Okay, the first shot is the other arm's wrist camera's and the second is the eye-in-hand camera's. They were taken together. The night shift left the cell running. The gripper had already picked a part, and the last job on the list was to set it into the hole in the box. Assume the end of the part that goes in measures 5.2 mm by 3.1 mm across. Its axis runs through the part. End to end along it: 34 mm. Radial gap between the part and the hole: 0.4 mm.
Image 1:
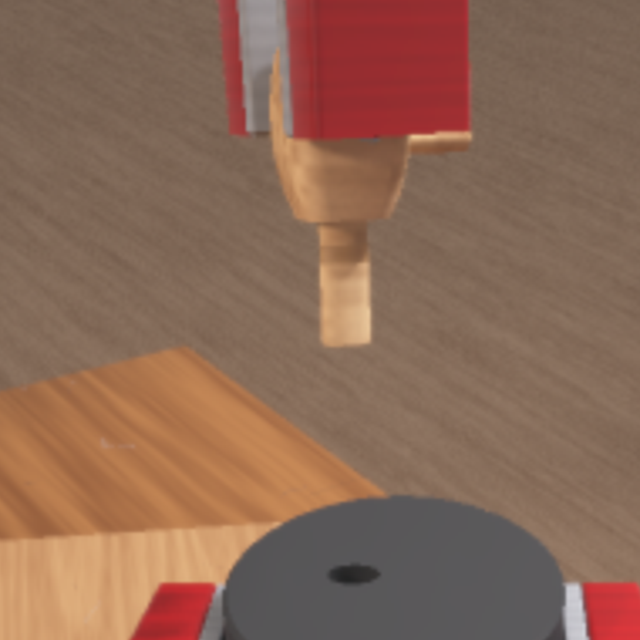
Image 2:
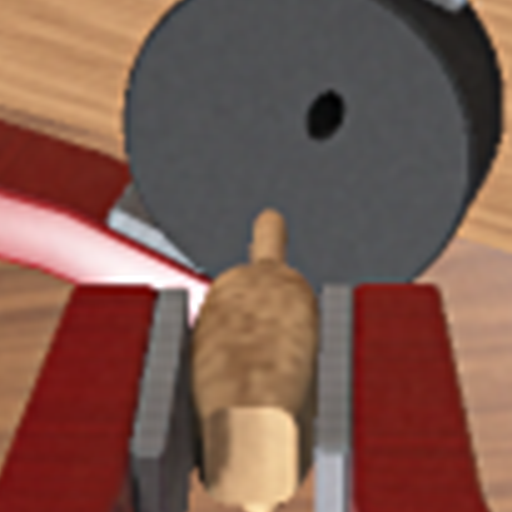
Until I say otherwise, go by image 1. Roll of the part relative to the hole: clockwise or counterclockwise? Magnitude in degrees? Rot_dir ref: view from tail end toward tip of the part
Counterclockwise, 23°
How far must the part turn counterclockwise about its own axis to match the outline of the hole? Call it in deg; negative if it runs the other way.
-23
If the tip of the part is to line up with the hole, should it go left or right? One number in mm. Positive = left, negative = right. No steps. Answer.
0
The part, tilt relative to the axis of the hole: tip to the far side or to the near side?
Near side
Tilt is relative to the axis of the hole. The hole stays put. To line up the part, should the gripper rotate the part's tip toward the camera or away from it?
Rotate the tip 16° away from the camera.
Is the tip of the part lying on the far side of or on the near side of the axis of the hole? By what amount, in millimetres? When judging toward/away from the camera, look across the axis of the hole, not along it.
Far side, 3 mm
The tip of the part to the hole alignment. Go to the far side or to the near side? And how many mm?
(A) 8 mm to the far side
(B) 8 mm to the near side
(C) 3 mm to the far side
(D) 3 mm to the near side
D
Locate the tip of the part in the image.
[346, 343]
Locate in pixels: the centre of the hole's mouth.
[353, 574]
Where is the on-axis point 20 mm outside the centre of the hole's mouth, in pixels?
[346, 416]
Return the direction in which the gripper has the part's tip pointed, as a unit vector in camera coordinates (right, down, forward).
[0.01, 0.98, 0.21]
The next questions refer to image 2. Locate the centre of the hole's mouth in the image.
[325, 116]
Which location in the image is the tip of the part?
[270, 234]
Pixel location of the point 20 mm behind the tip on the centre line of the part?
[259, 357]
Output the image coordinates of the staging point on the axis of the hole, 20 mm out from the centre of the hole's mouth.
[265, 188]
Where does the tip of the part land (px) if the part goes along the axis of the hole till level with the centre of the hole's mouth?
[350, 130]
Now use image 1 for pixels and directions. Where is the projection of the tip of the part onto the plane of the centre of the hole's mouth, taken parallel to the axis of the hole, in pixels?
[355, 559]
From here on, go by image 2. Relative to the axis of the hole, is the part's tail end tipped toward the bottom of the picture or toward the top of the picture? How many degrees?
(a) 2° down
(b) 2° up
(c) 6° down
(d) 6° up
c
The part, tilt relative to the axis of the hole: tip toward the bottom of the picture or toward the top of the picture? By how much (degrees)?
Up, 6°
